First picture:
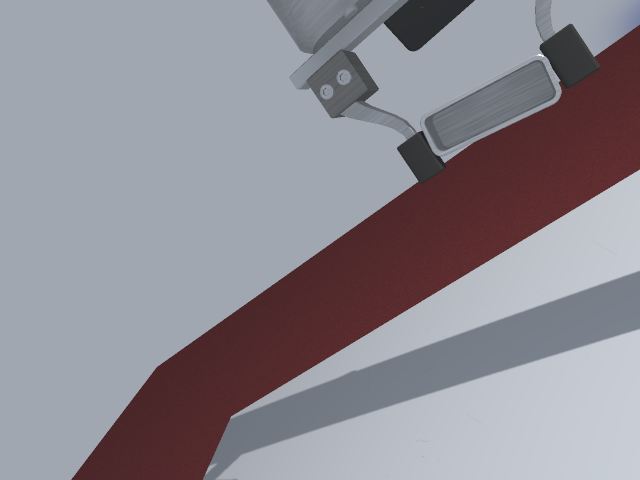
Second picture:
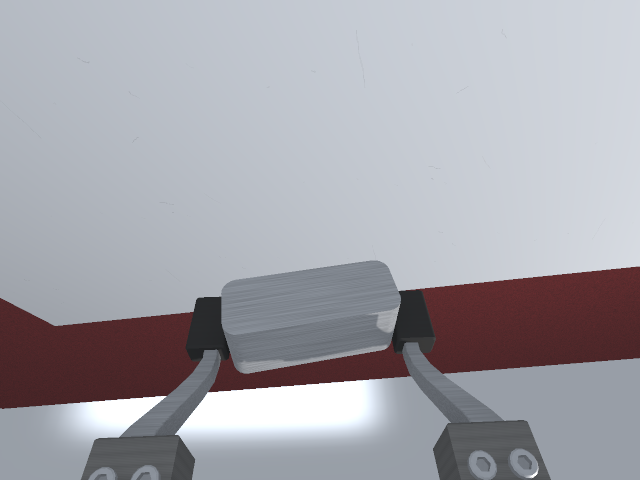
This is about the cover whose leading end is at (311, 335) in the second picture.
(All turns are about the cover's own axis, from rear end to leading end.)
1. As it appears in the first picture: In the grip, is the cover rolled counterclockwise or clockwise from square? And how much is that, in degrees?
8° clockwise
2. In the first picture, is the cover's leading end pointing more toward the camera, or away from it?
Toward
